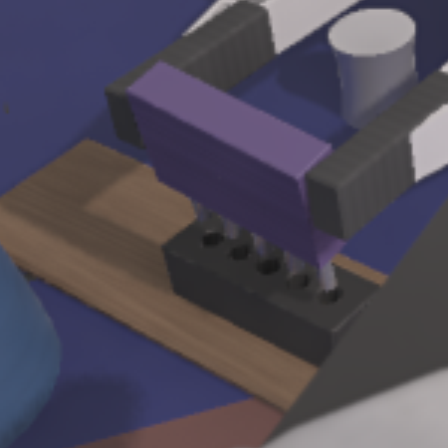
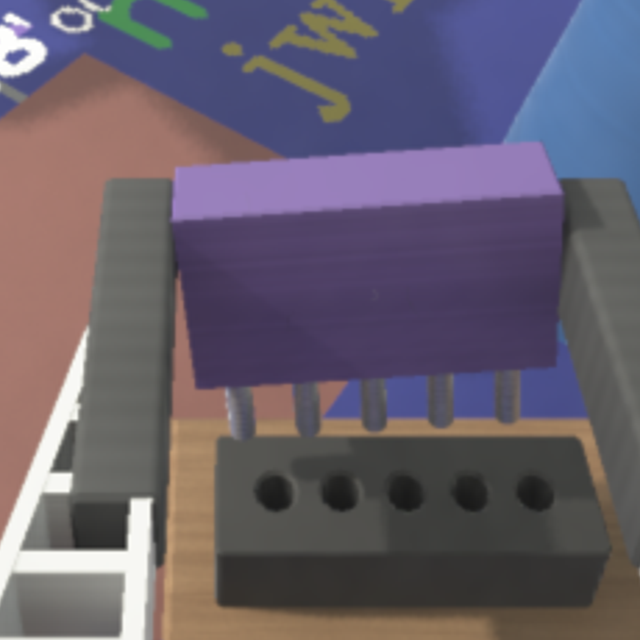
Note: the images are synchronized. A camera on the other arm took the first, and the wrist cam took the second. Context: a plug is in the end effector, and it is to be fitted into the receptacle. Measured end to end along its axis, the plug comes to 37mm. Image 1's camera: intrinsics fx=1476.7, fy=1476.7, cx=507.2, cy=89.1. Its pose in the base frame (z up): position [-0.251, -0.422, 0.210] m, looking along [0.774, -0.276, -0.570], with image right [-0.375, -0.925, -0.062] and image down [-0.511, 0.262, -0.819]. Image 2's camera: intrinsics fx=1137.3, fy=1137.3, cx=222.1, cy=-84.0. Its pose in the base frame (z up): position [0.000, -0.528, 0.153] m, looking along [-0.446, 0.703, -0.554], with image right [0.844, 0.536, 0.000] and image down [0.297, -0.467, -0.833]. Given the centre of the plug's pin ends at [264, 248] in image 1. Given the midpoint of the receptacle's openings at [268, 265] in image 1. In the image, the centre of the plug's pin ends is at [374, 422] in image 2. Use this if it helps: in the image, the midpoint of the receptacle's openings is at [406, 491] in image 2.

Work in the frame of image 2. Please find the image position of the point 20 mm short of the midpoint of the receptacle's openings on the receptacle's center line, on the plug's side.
[421, 393]
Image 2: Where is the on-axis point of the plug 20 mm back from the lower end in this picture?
[367, 297]
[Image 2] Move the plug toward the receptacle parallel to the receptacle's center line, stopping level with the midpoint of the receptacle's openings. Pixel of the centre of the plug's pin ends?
[369, 463]
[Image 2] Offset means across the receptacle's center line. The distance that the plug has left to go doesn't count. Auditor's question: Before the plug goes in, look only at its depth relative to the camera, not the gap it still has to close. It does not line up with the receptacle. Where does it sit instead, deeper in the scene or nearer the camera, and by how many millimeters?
Deeper in the scene, 2.5 mm
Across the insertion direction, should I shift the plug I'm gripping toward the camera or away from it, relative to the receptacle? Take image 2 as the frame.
I should shift it toward the camera.
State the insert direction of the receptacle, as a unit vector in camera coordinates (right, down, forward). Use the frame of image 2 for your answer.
[0.00, 0.83, 0.55]
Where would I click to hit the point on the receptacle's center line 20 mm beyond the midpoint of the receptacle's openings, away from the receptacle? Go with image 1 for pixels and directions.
[252, 186]
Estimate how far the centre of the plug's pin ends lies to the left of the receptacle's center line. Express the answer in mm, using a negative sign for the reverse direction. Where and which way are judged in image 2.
4.9
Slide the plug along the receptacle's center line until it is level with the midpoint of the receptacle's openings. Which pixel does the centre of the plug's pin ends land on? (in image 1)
[271, 283]
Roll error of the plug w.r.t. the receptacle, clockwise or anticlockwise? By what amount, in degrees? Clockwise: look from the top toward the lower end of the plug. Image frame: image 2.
0.0 deg
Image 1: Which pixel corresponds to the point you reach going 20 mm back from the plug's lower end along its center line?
[244, 180]
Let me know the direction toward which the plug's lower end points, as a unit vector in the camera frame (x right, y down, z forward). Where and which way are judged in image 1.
[0.07, 0.71, 0.70]
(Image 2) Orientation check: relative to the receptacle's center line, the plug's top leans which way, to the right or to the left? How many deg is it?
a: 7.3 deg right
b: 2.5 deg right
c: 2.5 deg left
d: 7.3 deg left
d
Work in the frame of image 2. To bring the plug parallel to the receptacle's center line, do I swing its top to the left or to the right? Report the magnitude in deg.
7.3 deg right
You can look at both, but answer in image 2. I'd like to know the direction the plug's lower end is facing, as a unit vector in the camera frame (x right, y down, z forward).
[0.09, 0.90, 0.42]
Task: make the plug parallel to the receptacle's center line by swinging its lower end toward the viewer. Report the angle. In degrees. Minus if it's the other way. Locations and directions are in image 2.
-7.0
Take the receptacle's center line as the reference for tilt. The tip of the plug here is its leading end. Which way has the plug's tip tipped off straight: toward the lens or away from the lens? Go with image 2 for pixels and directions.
Toward the lens, by 7.0°.
